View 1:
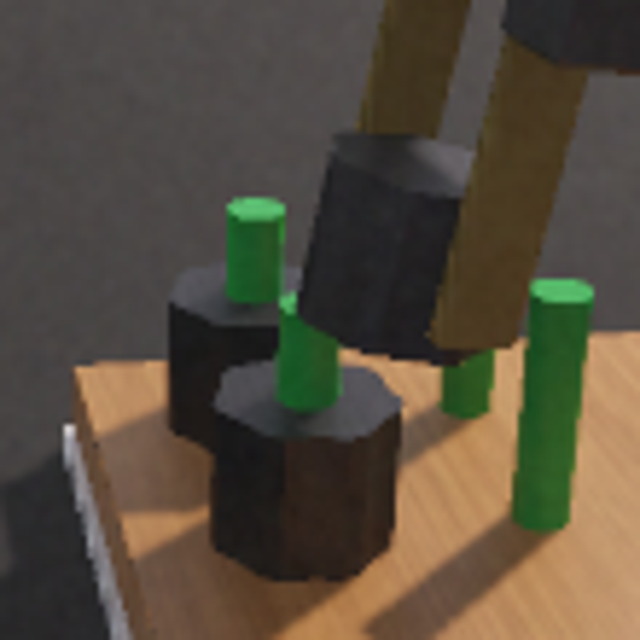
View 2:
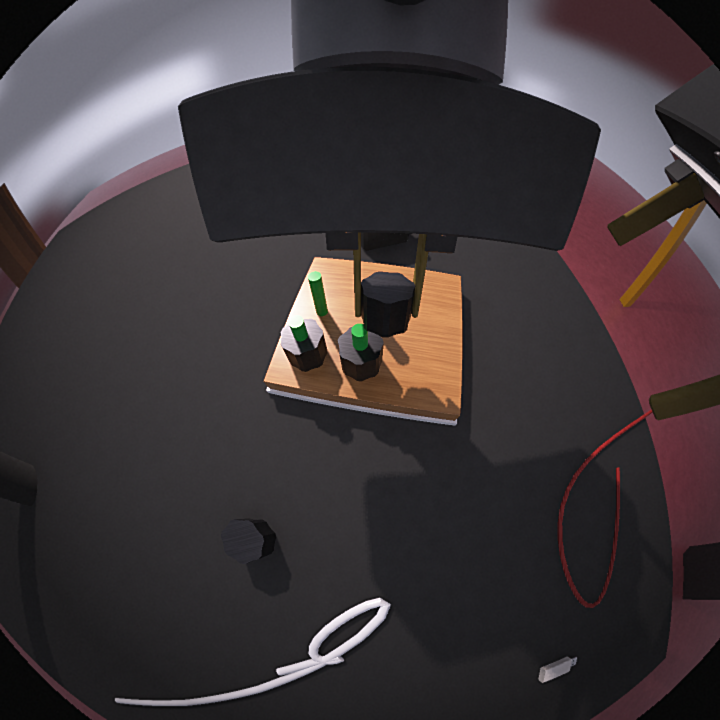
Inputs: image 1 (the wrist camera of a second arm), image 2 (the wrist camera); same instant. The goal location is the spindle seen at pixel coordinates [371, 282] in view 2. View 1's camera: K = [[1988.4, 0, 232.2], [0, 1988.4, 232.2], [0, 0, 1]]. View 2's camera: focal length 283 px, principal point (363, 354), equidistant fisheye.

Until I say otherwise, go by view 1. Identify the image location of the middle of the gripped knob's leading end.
(390, 324)
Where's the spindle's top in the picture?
(562, 290)
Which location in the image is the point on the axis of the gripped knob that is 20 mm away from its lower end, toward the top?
(425, 181)
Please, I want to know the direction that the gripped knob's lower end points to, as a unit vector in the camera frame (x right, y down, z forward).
[-0.20, 0.93, 0.32]
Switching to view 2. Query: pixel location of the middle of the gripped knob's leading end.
(385, 319)
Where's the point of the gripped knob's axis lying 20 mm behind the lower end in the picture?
(387, 289)
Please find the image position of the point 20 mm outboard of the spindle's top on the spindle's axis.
(371, 257)
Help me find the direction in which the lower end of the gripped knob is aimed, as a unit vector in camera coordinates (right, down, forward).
[0.00, 0.65, 0.76]
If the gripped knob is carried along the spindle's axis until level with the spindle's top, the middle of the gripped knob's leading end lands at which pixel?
(385, 322)
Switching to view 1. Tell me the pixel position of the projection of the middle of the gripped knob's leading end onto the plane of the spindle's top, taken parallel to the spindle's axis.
(388, 341)
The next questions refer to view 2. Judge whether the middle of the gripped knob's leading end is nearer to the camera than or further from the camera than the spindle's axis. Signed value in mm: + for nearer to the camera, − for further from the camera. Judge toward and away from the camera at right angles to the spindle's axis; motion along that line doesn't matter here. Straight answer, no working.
30.2
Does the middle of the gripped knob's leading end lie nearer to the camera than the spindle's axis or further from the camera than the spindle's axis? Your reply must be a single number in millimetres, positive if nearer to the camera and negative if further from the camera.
30.2
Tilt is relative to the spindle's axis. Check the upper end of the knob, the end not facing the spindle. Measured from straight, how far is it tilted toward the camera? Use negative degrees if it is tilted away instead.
-10°
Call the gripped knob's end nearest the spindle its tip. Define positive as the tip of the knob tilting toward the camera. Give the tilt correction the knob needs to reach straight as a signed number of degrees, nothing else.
-10
